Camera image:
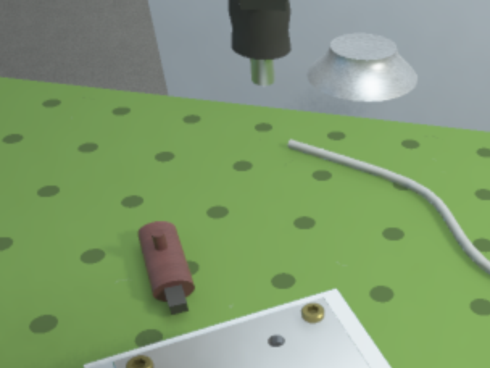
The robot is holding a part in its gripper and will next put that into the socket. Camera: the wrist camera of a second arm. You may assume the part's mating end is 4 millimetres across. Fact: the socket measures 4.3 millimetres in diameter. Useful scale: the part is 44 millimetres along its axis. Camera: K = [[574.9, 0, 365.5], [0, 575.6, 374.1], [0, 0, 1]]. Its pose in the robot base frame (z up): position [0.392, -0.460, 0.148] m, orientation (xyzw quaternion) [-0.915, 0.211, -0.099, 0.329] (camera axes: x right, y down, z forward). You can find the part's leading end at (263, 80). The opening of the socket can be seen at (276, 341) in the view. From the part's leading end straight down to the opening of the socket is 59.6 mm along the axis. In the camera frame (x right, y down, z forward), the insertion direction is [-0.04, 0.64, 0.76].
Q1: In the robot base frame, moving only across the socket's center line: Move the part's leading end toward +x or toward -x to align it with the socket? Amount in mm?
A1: -x, 4.1 mm
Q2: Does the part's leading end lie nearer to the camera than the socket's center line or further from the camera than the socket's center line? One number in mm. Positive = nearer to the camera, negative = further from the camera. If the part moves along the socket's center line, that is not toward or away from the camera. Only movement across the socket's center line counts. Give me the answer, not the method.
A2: -5.1
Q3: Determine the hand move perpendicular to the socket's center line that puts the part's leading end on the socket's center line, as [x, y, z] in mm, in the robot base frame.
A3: [-4.1, -4.1, 0.0]
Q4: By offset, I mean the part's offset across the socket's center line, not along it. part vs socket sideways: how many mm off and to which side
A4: 2.7 mm, right
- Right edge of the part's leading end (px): (274, 80)
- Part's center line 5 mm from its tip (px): (261, 50)
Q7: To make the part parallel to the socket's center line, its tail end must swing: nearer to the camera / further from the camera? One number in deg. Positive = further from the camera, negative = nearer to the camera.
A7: 1.6
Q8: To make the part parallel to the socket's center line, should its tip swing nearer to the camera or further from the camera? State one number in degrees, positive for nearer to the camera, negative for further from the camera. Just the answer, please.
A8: 1.6
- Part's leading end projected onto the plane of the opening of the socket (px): (285, 325)
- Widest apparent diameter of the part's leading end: 23 px
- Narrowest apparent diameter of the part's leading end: 11 px
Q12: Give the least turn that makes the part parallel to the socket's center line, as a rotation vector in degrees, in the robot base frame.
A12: [-2, -2, 0]
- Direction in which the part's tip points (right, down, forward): [-0.09, 0.63, 0.78]
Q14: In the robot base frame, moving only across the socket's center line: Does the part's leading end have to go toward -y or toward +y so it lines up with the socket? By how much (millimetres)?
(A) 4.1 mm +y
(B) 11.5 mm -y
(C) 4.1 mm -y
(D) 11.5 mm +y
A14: C
